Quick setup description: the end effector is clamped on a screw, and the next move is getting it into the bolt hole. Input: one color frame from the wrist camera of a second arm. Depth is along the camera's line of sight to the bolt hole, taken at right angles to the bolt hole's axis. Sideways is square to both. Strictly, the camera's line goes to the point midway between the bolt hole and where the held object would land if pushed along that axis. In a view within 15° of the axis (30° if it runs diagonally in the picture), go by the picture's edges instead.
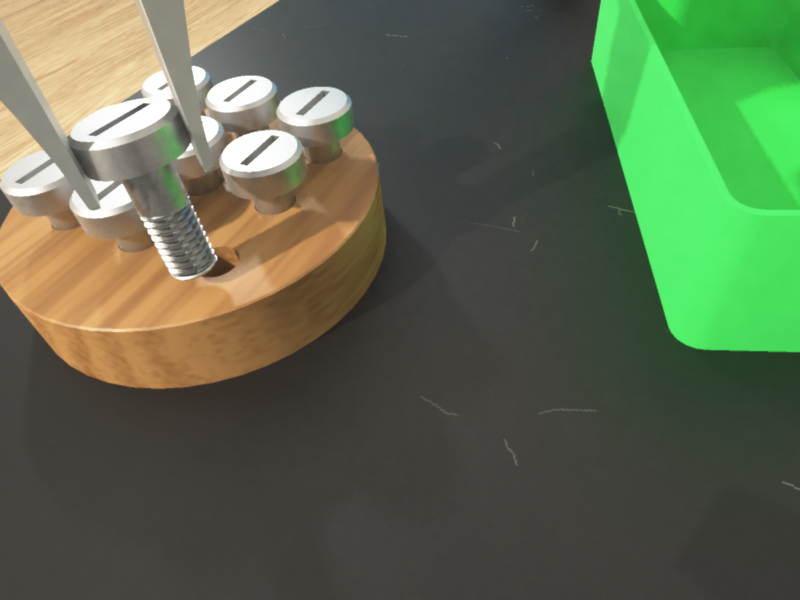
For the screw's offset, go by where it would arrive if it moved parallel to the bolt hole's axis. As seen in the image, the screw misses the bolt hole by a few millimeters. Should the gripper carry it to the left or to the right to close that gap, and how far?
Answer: To the right, 7.4 mm
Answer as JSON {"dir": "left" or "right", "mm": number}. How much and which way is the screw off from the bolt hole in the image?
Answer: {"dir": "left", "mm": 7.4}
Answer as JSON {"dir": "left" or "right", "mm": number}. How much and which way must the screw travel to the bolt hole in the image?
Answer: {"dir": "right", "mm": 7.4}
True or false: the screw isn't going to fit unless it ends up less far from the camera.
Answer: False
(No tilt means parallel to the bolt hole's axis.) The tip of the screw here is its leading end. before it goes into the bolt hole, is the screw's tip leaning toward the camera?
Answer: yes
